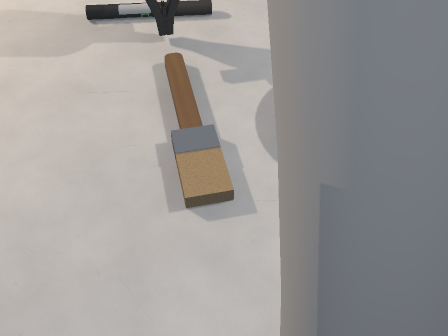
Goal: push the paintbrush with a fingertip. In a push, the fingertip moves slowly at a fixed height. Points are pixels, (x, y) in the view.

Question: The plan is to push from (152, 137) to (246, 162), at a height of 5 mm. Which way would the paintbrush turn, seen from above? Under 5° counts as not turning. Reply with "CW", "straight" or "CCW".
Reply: CCW
